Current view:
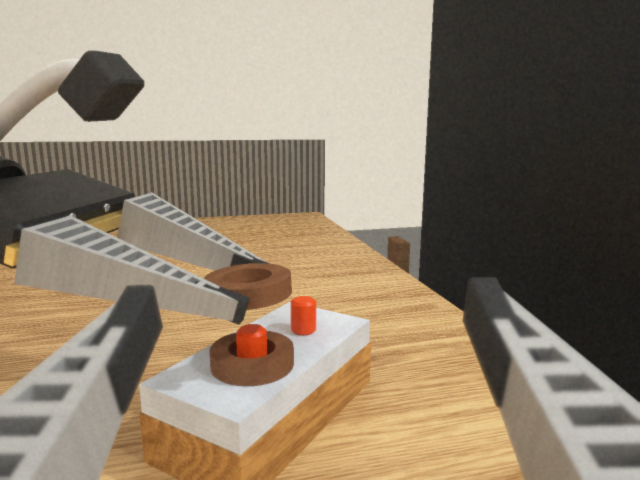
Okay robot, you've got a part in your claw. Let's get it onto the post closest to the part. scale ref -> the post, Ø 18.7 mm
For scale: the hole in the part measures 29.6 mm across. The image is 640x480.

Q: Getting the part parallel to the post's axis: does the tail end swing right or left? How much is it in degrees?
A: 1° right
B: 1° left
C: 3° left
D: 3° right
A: D
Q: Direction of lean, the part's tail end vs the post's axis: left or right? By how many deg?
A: Left, 3°
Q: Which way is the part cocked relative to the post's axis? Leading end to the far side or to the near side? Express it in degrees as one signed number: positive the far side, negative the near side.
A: -1
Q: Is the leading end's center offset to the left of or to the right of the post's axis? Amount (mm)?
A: Left, 0.8 mm
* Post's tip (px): (251, 328)
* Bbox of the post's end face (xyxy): [239, 323, 263, 333]
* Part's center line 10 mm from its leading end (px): (247, 278)
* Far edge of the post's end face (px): (251, 323)
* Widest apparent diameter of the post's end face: 24 px
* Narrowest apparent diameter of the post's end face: 10 px
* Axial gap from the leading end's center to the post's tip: 22.7 mm
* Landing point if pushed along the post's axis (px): (250, 329)
